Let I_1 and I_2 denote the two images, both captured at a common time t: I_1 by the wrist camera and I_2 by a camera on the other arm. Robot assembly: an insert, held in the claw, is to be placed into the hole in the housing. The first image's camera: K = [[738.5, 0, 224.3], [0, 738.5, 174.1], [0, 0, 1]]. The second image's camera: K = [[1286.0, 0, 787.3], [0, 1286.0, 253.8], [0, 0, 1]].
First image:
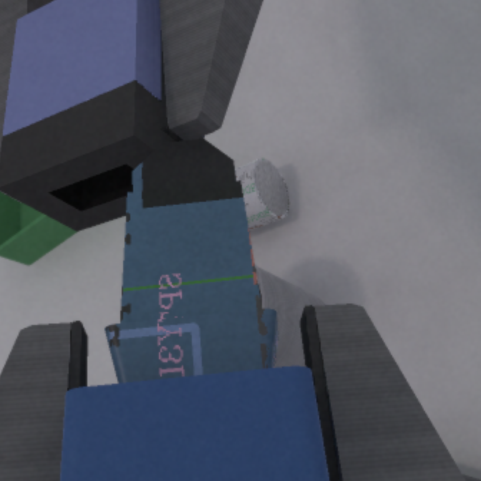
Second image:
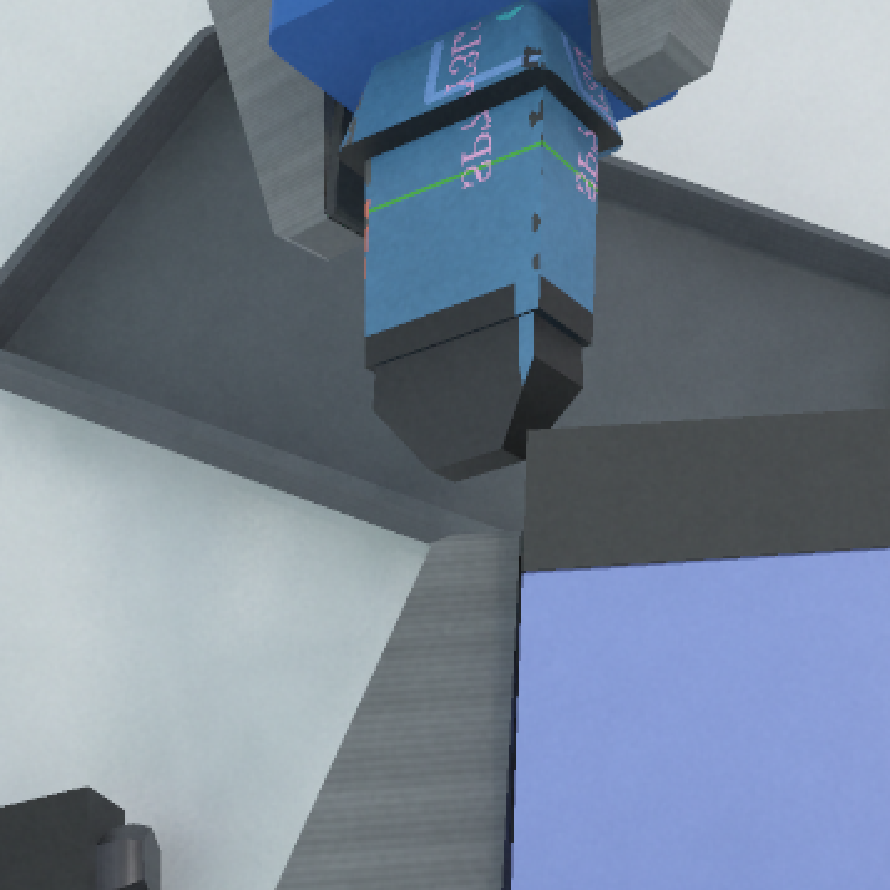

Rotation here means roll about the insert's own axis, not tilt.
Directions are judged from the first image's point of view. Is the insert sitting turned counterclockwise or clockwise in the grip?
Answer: counterclockwise
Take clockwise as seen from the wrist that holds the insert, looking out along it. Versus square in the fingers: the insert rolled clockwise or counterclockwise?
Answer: counterclockwise
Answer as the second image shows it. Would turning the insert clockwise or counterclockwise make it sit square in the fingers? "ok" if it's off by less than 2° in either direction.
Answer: counterclockwise
